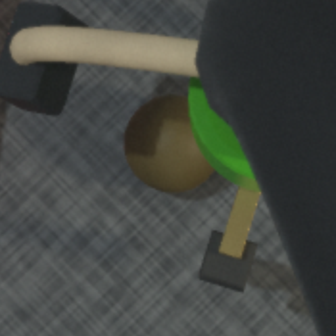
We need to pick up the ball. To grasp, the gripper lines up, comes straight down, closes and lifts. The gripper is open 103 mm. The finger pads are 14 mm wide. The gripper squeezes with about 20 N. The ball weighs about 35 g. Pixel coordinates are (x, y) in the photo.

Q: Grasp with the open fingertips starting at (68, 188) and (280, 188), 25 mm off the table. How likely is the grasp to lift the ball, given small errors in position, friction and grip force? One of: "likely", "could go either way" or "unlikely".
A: unlikely
